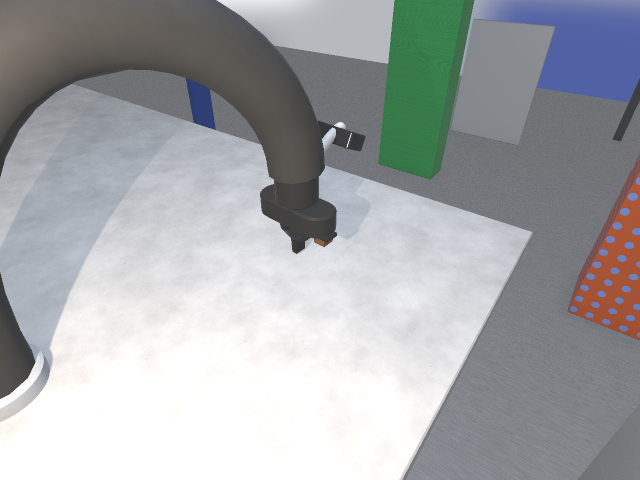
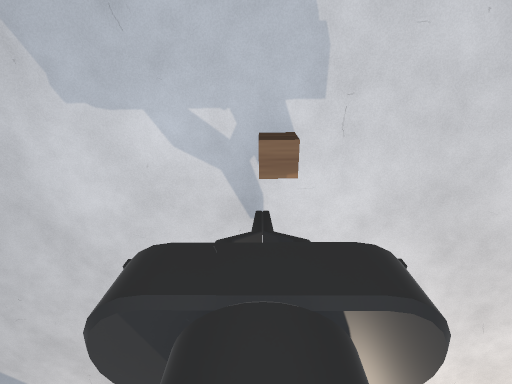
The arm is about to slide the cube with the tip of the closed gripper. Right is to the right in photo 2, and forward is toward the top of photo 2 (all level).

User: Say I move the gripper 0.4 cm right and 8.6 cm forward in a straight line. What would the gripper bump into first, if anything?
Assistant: The cube
